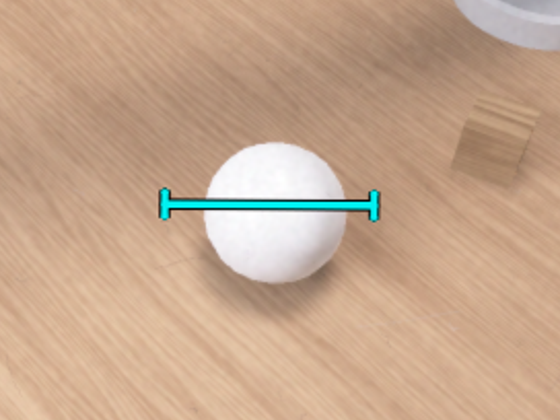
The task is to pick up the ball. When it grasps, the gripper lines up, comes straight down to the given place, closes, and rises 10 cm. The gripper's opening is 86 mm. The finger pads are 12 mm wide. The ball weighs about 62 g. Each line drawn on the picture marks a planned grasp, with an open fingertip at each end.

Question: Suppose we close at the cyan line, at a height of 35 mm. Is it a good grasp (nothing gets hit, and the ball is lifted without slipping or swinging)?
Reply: Yes.
